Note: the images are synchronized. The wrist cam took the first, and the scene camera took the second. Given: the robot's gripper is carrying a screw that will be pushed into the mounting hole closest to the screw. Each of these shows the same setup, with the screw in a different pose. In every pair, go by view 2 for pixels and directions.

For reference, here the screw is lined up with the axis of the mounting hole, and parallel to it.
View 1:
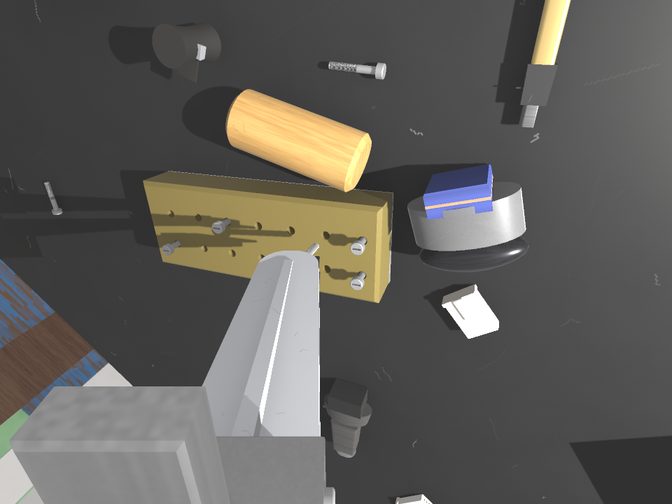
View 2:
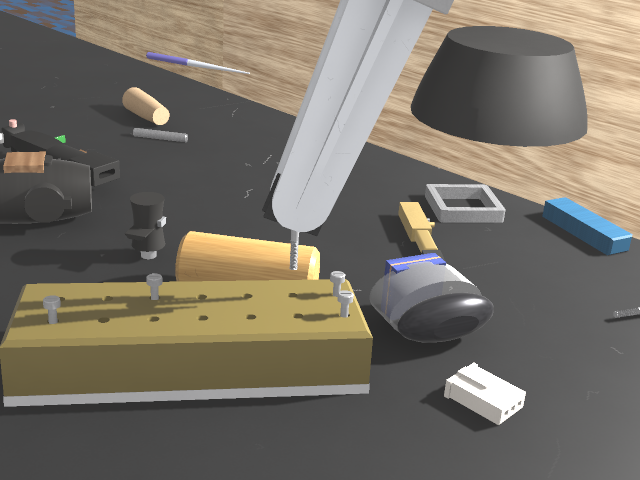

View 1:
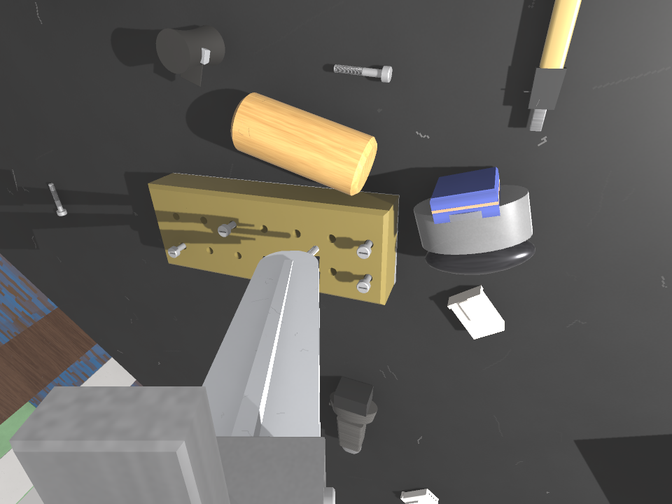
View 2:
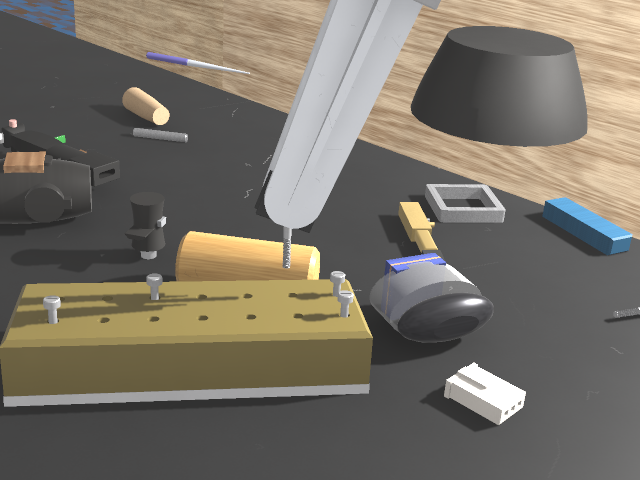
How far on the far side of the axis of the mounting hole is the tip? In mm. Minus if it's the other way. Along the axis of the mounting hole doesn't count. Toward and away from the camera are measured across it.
0.0
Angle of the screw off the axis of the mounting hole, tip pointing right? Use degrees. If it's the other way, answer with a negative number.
1

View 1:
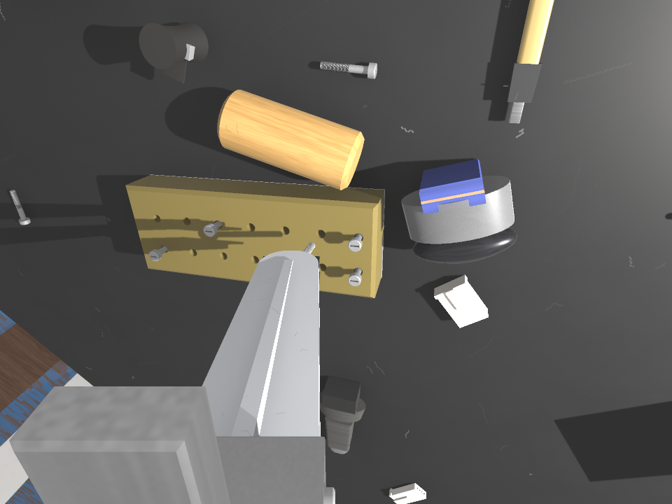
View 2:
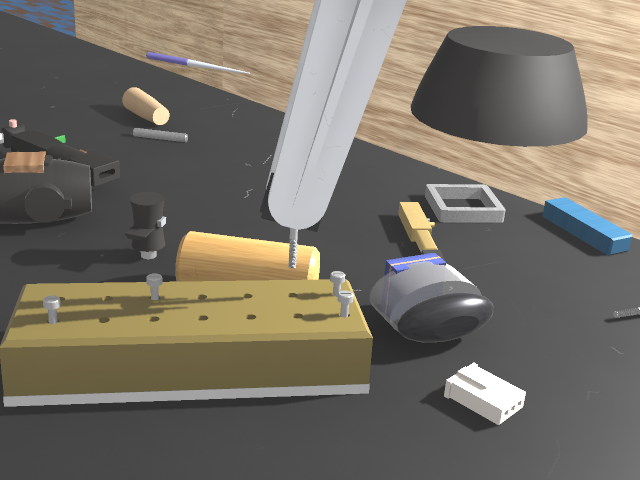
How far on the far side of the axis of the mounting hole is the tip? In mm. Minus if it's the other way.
-0.1
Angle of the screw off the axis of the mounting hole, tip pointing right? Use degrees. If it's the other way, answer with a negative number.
0

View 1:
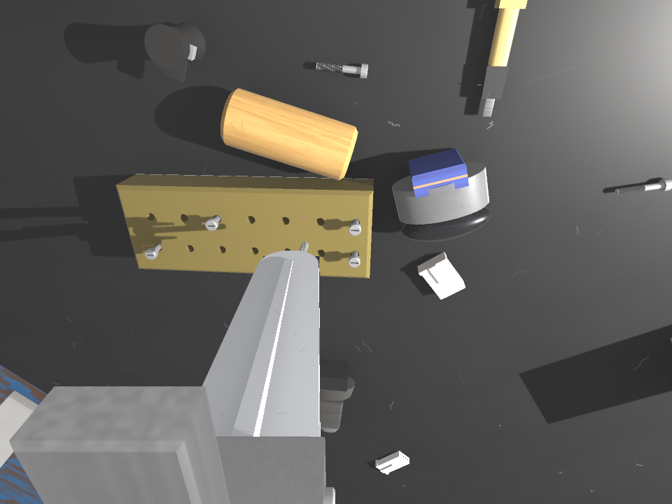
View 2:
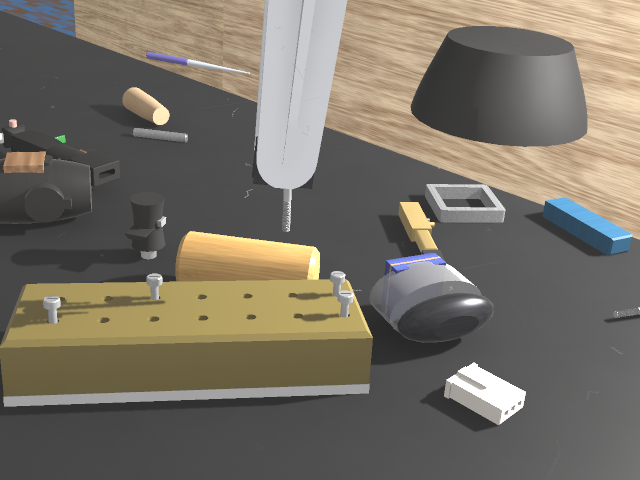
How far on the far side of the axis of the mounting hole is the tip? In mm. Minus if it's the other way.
0.2
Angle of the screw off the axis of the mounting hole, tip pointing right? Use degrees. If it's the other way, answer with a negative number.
0

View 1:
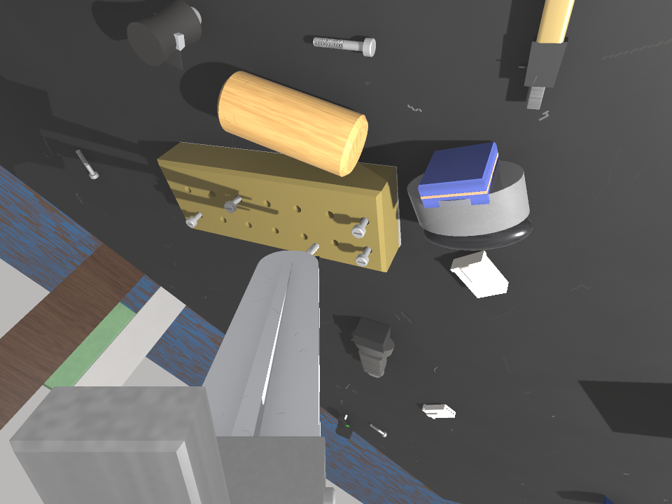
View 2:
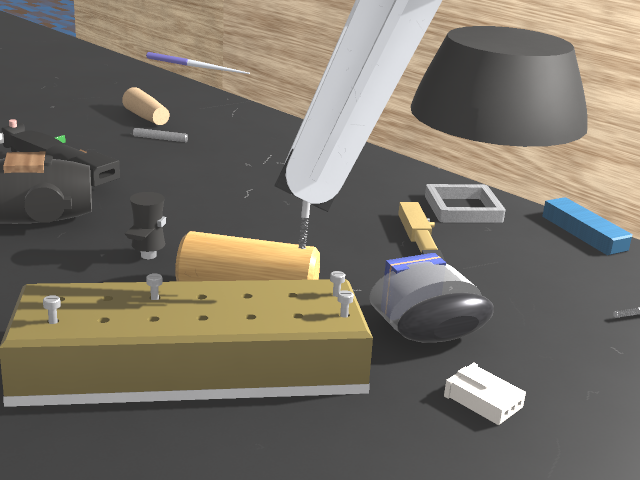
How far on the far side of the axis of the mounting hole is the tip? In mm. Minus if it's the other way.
-0.7
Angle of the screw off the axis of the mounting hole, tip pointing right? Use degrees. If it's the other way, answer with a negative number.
-3

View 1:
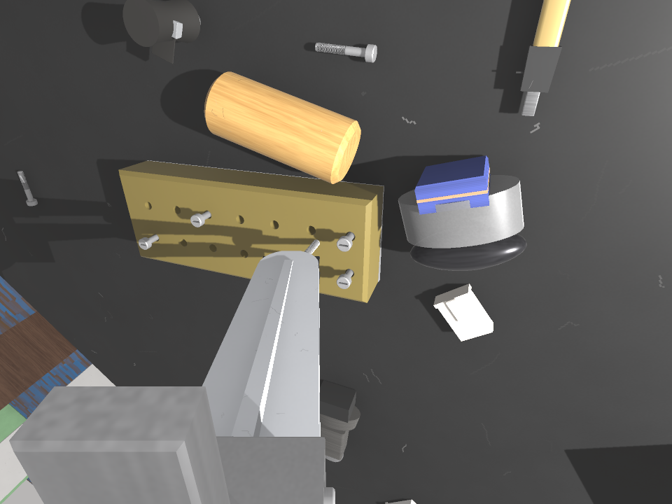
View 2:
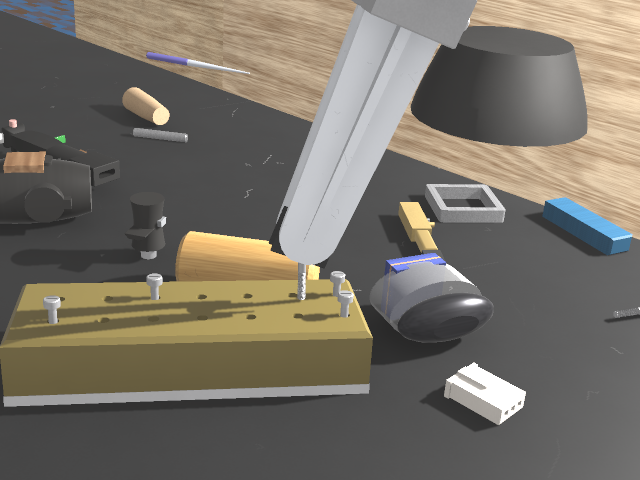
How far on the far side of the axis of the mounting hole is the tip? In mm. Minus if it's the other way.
-4.2
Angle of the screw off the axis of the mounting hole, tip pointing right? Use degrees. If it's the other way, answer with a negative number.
1
